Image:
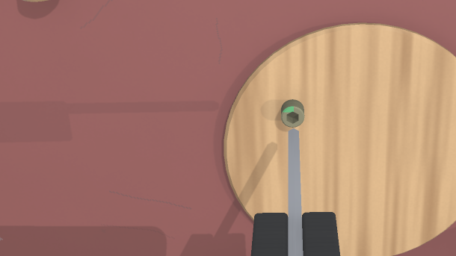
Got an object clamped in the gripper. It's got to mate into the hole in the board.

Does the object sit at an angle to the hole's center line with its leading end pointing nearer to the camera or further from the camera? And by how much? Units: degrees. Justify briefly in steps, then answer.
Leading end at (293, 133)
30 mm back along its center line: (294, 197)
If it were straight, that would be at (294, 196)
The difference has a component of 0.2 px further from the camera
At about 3.81 px/mm, that's 0.2 / 3.81 = 0.1 mm
Its back end leans asin(0.1 / 30) = 0° that way
So: 0°

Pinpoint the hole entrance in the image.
(292, 117)

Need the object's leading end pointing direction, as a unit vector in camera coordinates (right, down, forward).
[-0.01, -0.36, 0.93]

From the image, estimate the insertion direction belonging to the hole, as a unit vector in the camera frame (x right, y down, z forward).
[-0.01, -0.36, 0.93]

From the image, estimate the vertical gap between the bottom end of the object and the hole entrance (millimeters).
9.6

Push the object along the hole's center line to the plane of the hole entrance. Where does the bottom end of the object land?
(293, 117)
